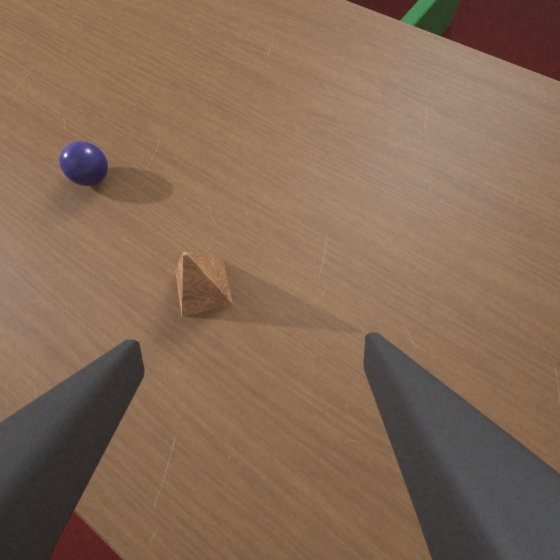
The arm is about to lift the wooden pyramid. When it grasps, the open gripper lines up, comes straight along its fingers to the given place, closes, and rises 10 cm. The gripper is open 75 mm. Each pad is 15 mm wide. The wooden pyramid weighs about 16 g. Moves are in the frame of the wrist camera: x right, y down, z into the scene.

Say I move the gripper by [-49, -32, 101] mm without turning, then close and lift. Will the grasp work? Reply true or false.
false

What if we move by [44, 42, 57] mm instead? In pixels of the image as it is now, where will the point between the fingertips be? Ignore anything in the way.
[349, 414]

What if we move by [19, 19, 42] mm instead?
[302, 376]

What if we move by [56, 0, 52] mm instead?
[376, 331]

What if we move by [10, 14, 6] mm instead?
[284, 389]
